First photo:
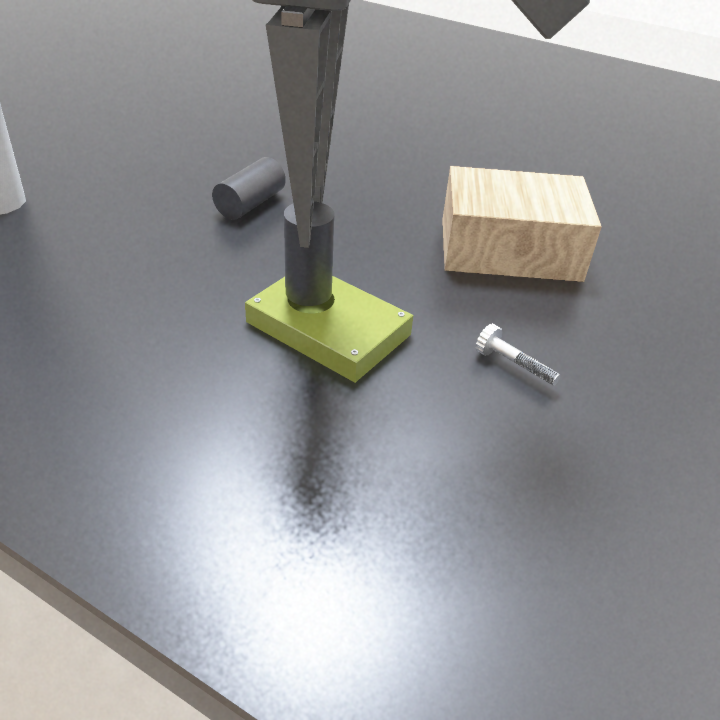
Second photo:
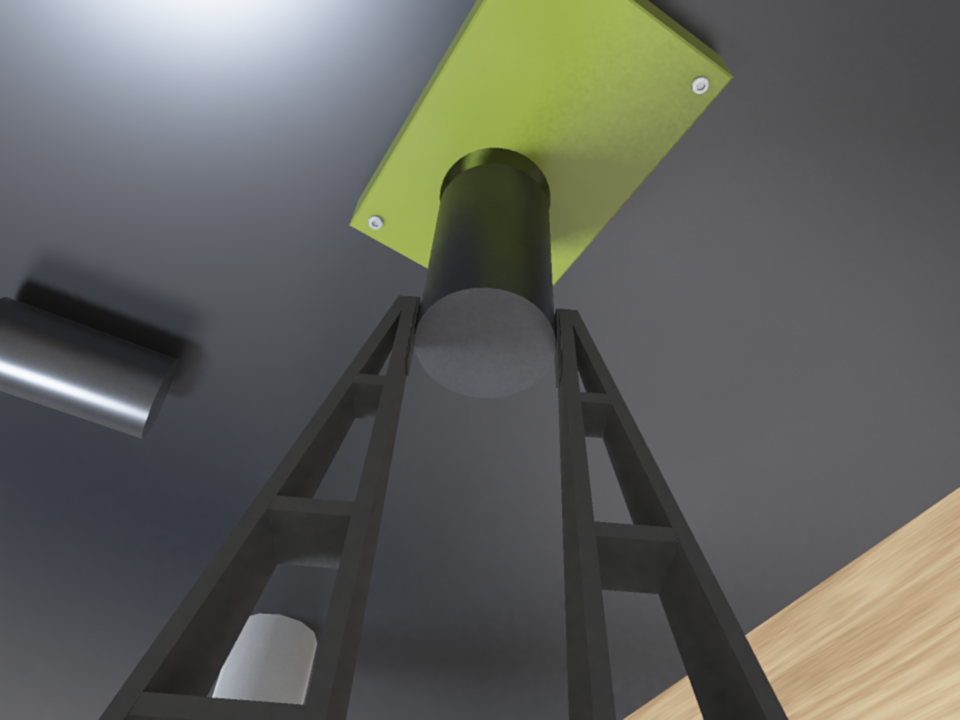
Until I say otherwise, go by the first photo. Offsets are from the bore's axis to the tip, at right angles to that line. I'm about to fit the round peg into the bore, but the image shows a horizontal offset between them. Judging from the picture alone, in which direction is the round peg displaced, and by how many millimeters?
Left, 1.5 mm.

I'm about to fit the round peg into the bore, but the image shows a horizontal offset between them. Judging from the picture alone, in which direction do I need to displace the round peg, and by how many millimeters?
Right, 1.5 mm.
